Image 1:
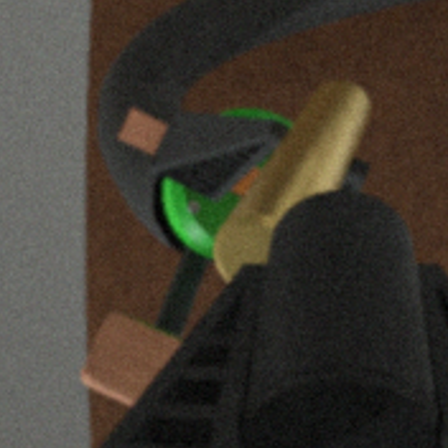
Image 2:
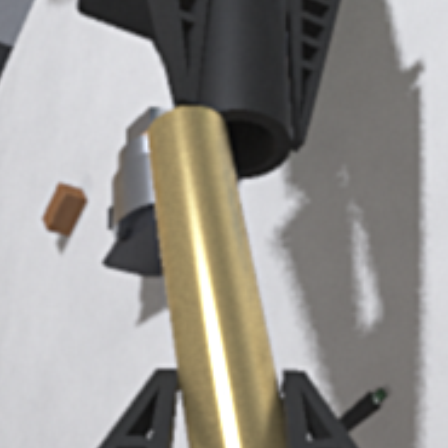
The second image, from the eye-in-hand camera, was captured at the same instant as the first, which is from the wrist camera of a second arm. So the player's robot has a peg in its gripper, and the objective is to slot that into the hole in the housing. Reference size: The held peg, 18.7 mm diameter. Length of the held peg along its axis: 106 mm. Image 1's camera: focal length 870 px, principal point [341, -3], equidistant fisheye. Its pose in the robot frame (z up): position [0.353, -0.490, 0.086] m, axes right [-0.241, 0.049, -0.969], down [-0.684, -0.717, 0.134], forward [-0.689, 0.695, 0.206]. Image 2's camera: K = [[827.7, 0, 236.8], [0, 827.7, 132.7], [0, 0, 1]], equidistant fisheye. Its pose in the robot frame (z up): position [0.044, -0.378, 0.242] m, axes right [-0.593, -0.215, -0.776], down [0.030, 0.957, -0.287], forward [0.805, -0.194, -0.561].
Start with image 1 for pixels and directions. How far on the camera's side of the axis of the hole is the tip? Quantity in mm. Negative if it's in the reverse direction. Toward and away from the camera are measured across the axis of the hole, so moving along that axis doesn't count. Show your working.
Image 1: tip at [257, 259], hole at [341, 252]
Image 2: tip at [185, 129], hole at [238, 146]
Let g be the gap along the axis, d the offset away from image 1's camera, and s the offset to the right in image 1
s ≈ -15.9 mm
In image 1 it looks -1.6 mm out along the axis: 0.5 g - 0.86 d - 0.08 s = -1.6
In image 2 it looks -3.9 mm out along the axis: 0.75 g - 0.61 d + 0.25 s = -3.9
Solving: g = 5.3 mm, d = 6.4 mm
=> -6.4
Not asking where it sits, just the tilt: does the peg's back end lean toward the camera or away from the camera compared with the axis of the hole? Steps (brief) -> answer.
Tip at [257, 259]
50 mm back along its center line: [306, 171]
If it were straight, that would be at [274, 157]
The difference has a component of 9.4 px away from the camera
At about 3.61 px/mm, that's 9.4 / 3.61 = 2.6 mm
Its back end leans asin(2.6 / 50) = 3° that way, so its tip points toward the camera
=> away
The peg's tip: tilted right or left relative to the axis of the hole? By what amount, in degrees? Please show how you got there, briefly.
Tip at [257, 259]
50 mm back along its center line: [306, 171]
If it were straight, that would be at [274, 157]
The difference has a component of 32.3 px right
At about 4.02 px/mm, that's 32.3 / 4.02 = 8.0 mm
Its back end leans asin(8.0 / 50) = 9° that way, so its tip points left
=> left, 9°
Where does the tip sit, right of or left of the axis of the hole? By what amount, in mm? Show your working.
Tip at [257, 259], hole at [341, 252]
Gap along the axis ≈ 5.2 mm
Pushed straight in, it lands at [254, 273]
Its miss has a component of 84.3 px left
Scale that way ≈ 5.29 px/mm
Offset = 84.3 / 5.29 = 15.9 mm
=> left, 15.9 mm
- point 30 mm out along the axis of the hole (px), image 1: [341, 184]
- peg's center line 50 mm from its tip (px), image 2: [216, 314]
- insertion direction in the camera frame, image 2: [0.01, -0.74, 0.67]
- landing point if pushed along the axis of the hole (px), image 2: [186, 112]
